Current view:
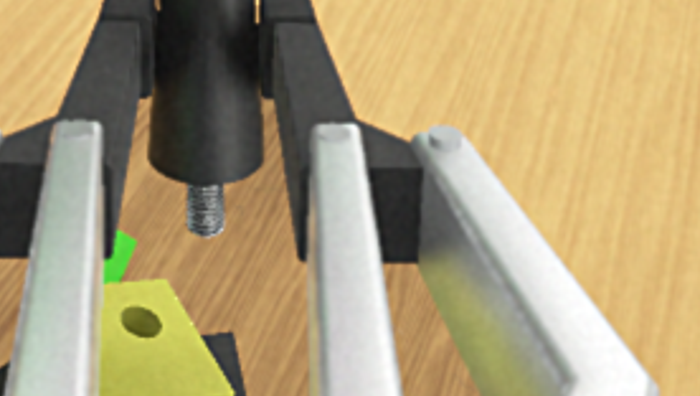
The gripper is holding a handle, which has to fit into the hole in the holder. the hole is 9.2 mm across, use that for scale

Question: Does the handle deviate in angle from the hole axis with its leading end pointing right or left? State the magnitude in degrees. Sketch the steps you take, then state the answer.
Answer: Leading end at [205, 226]
30 mm back along its center line: [206, 91]
If it were straight, that would be at [249, 96]
The difference has a component of 42.5 px left
At about 5.04 px/mm, that's 42.5 / 5.04 = 8.4 mm
Its back end leans asin(8.4 / 30) = 16° that way, so its leading end points right
Answer: 16 deg right
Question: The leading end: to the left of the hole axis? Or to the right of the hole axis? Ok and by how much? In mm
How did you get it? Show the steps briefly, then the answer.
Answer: Leading end at [205, 226], hole at [141, 321]
Gap along the axis ≈ 24.6 mm
Pushed straight in, it lands at [170, 328]
Its miss has a component of 30.5 px right
Scale that way ≈ 4.8 px/mm
Offset = 30.5 / 4.8 = 6.4 mm
Answer: 6.4 mm right
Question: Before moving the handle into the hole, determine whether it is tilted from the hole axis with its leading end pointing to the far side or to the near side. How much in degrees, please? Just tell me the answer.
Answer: 4 deg to the far side
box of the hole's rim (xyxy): [119, 305, 161, 338]
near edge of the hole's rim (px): [135, 335]
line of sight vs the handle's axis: 57 deg
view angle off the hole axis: 53 deg
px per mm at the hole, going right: 4.8
